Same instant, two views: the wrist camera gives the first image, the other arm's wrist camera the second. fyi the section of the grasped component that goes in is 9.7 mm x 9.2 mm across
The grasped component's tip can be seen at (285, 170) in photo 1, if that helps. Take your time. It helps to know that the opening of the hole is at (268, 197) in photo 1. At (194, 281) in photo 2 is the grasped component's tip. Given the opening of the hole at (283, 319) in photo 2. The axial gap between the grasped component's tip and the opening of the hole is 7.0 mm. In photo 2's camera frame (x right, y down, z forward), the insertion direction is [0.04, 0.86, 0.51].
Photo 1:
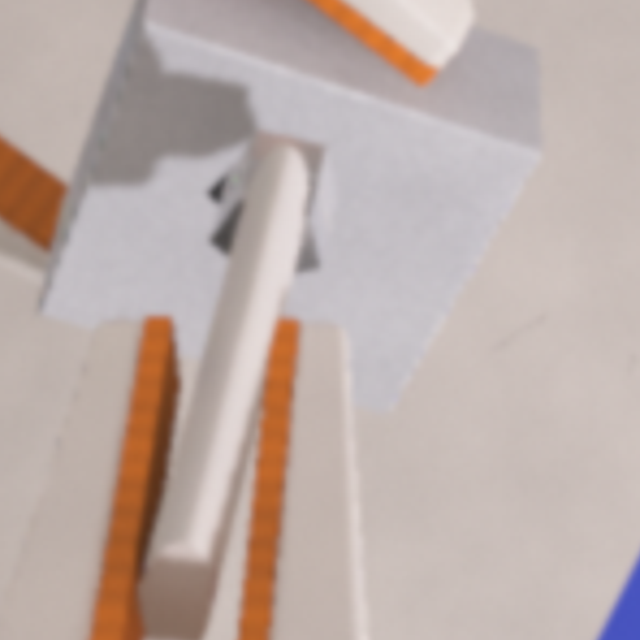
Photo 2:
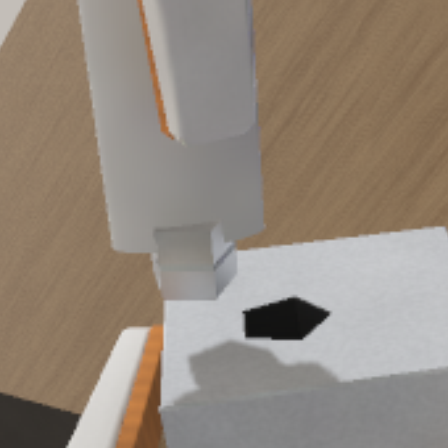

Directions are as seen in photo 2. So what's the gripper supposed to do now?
Tilt the grasped component's rear end 4.1° to the left and 4.9° away from the viewer, pivoting on its tip. Roll it 10.5° clockwise, as seen from its rear end. Move the grasped component 9.6 mm to the right and 0.8 mm away from the viewer. Then push it straight in.
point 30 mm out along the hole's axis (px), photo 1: (240, 439)
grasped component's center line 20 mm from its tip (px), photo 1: (242, 339)
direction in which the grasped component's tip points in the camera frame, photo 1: [0.14, -0.75, 0.65]
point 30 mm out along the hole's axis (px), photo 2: (250, 77)
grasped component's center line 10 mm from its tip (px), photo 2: (186, 204)
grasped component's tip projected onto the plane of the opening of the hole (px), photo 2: (203, 334)
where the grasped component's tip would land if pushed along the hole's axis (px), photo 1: (291, 118)

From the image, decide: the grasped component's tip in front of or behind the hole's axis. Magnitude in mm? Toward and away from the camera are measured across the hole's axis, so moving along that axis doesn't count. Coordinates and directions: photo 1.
in front, 9.5 mm
